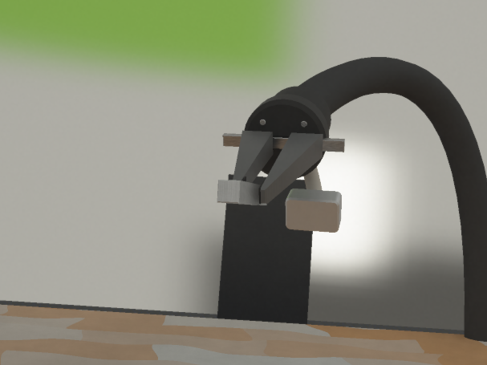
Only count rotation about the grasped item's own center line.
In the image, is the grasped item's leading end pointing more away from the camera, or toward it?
toward
